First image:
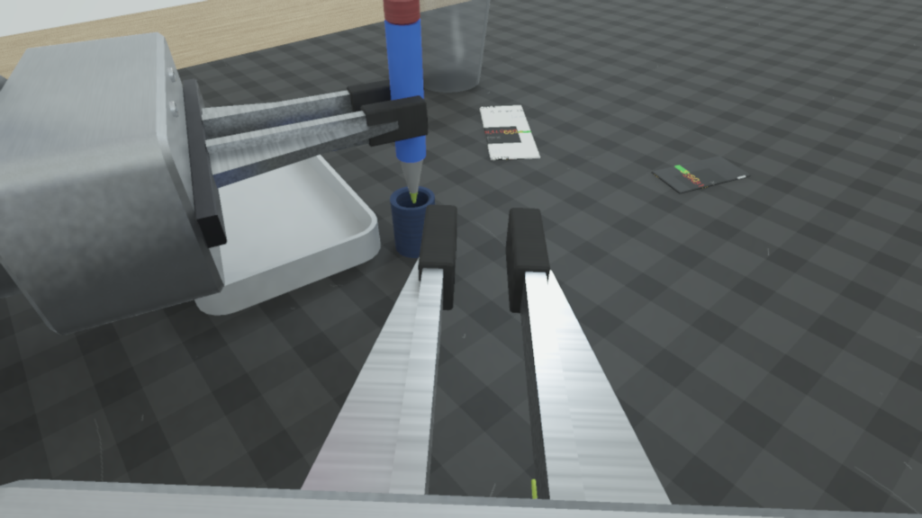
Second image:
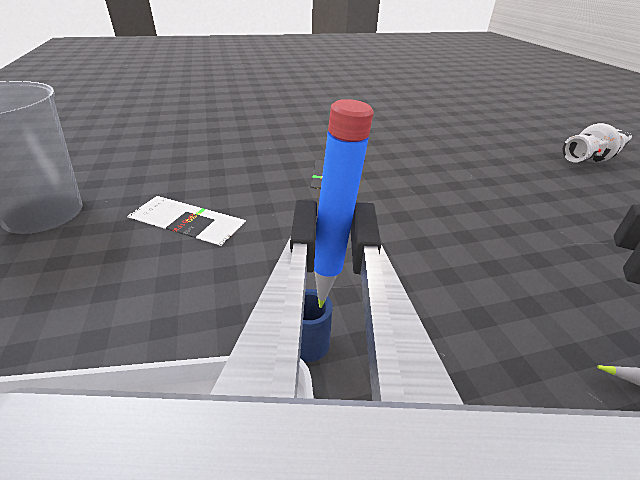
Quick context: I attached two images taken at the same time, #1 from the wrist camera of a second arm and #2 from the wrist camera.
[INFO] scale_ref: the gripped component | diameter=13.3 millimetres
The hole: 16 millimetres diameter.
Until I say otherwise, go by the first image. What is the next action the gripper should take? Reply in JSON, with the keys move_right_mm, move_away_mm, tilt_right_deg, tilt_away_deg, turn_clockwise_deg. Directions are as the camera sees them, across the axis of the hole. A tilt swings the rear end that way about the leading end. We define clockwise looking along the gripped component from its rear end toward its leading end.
{"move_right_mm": -0.7, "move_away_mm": 5.3, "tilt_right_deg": -1, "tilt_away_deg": 4, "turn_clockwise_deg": 0}
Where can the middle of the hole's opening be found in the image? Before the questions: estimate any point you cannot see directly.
(412, 197)
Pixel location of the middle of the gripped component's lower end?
(414, 202)
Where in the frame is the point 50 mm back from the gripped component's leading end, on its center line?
(408, 106)
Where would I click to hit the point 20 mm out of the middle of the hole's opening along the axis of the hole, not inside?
(409, 161)
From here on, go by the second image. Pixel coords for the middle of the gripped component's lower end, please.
(320, 306)
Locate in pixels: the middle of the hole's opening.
(309, 305)
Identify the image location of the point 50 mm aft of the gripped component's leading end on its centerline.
(334, 220)
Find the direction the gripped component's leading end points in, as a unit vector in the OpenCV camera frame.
[-0.10, 0.78, 0.62]
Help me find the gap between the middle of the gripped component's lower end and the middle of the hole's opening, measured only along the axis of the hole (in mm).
1 mm
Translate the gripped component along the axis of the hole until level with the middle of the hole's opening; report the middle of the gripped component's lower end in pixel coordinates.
(320, 307)
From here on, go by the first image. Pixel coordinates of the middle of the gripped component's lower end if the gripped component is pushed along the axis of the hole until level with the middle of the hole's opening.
(414, 203)
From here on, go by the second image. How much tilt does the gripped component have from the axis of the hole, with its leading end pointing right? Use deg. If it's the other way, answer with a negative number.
-4.4
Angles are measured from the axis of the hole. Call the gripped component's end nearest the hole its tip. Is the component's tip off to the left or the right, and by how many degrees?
The left, 4.4°
